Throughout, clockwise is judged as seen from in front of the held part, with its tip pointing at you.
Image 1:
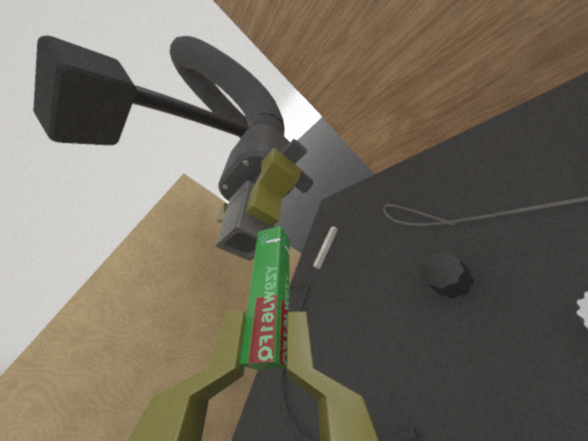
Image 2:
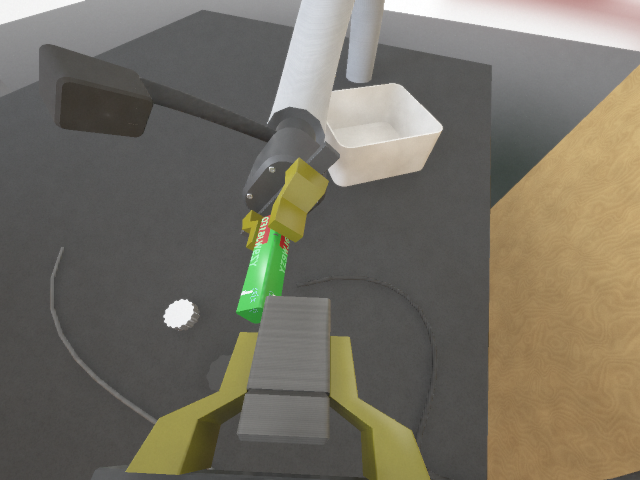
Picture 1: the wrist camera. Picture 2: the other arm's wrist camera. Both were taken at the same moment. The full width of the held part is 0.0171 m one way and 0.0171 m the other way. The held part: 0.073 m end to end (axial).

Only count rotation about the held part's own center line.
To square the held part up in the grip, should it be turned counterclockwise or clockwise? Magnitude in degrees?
Counterclockwise, 22°
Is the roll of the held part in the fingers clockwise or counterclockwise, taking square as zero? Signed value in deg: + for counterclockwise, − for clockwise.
-22
